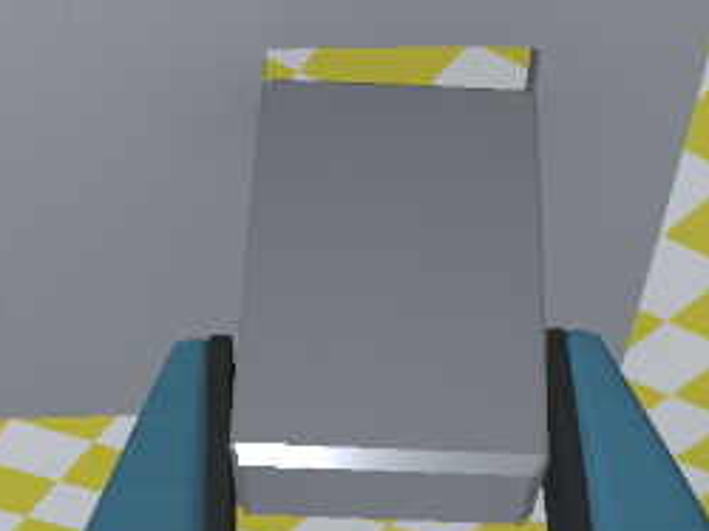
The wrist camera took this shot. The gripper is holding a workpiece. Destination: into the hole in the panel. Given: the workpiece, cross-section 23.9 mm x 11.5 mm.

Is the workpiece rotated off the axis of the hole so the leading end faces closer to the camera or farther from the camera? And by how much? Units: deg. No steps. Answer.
closer, 4°
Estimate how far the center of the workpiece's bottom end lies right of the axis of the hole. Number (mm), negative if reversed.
-0.4
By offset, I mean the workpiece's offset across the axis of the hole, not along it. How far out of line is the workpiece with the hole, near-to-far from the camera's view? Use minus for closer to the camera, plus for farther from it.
+1.4 mm
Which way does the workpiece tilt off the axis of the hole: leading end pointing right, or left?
right
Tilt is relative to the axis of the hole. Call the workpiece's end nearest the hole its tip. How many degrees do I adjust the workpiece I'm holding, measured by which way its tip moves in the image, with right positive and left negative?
-5°
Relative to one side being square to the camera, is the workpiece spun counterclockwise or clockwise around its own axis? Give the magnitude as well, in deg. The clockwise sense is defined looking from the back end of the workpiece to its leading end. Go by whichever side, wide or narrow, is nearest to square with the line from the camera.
clockwise, 1°
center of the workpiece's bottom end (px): (397, 116)
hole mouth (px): (400, 94)
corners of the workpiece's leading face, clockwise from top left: (272, 76), (526, 87), (515, 155), (275, 145)
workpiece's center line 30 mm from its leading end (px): (388, 410)
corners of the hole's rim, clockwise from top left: (262, 49), (540, 47), (526, 138), (266, 141)
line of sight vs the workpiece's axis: 51°
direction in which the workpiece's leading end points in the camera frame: [0.03, -0.90, 0.44]
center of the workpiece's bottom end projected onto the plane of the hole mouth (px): (396, 106)
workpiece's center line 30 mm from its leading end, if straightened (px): (417, 395)
